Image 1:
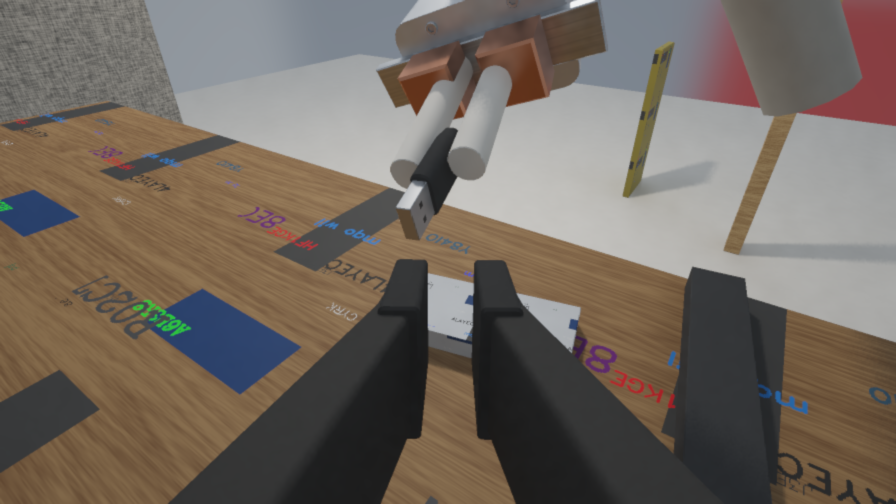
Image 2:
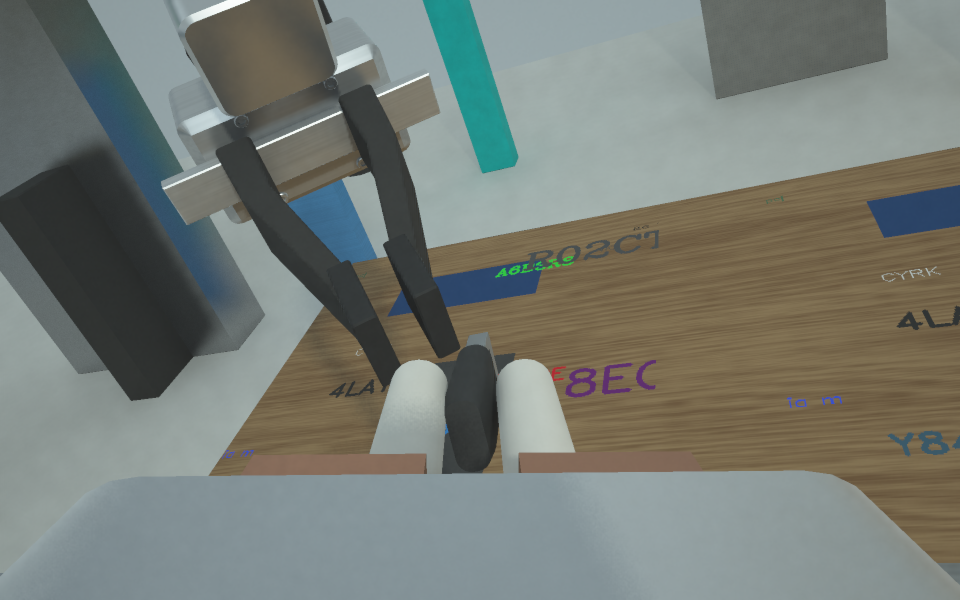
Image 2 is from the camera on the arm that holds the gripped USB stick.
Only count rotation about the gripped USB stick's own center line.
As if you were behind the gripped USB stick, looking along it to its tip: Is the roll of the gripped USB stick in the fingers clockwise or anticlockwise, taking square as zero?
Anticlockwise
